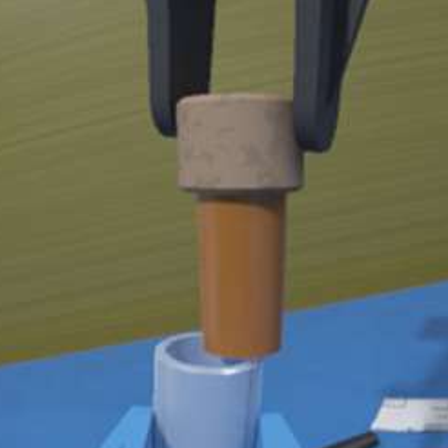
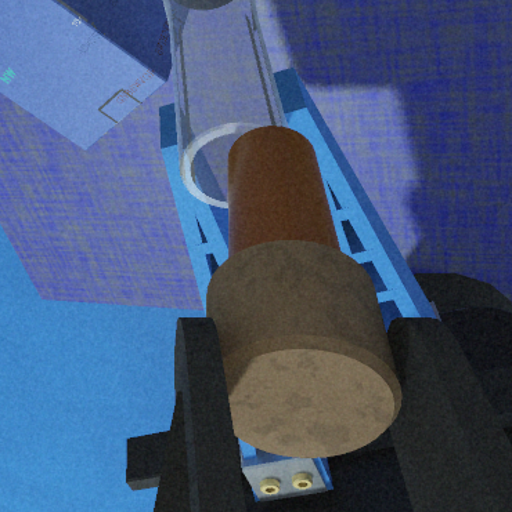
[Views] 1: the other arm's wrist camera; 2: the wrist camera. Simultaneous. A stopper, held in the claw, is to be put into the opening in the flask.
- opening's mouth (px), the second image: (237, 168)
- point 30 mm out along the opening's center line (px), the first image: (216, 181)
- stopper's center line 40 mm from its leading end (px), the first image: (240, 118)
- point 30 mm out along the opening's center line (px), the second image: (263, 325)
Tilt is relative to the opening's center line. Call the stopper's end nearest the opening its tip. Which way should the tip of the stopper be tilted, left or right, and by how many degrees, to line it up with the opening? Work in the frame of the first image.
Left, 3 degrees
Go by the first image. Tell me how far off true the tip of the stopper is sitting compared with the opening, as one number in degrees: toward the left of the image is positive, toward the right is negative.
-3°
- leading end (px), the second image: (271, 160)
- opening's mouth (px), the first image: (209, 350)
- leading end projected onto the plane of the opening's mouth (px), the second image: (270, 157)
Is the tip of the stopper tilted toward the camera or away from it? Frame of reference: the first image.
toward
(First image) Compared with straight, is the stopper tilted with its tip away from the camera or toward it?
It's tilted with its tip toward the camera.
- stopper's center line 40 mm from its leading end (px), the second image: (299, 379)
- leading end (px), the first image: (242, 346)
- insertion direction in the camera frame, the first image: [-0.01, 0.95, 0.30]
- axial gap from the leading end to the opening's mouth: 0.8 mm
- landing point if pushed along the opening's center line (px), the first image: (242, 350)
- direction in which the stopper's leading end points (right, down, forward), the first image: [0.03, 0.97, 0.22]
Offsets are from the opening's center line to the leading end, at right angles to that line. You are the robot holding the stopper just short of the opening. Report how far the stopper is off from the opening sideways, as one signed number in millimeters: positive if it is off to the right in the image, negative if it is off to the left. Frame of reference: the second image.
+5.7 mm
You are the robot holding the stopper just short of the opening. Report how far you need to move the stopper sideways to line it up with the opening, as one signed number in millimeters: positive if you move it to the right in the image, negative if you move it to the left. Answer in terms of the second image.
-5.7 mm
